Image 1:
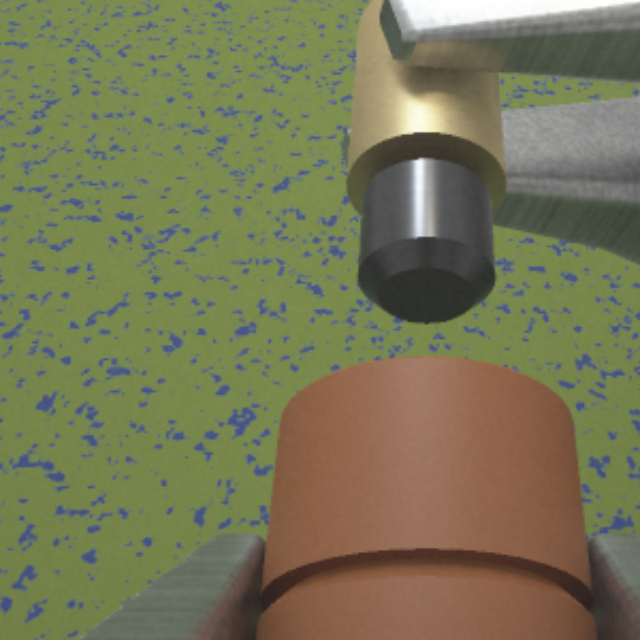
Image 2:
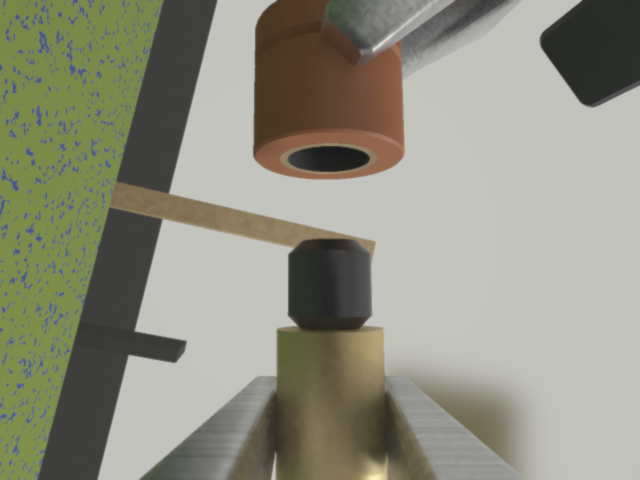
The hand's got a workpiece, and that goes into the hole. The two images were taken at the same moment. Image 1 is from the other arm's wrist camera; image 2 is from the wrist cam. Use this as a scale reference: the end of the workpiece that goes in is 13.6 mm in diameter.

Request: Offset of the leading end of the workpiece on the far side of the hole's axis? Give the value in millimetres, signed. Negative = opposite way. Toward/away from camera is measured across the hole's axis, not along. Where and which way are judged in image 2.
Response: 0.0
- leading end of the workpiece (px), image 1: [426, 296]
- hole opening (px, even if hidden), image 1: [426, 429]
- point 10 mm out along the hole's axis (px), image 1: [426, 332]
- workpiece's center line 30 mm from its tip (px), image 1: [426, 87]
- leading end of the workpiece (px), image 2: [329, 242]
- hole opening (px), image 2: [328, 160]
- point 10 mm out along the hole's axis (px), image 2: [329, 217]
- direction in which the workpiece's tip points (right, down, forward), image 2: [-0.01, -0.99, 0.13]
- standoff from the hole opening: 14.1 mm
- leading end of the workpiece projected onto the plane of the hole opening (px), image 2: [328, 160]
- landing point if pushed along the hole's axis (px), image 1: [426, 429]
